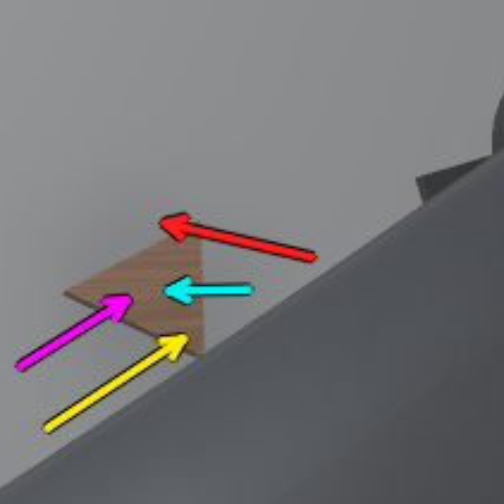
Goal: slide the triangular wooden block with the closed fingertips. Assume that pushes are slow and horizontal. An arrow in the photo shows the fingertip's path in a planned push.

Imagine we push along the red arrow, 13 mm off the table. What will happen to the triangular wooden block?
It slides, and turns counterclockwise by about 40° (seen from above).
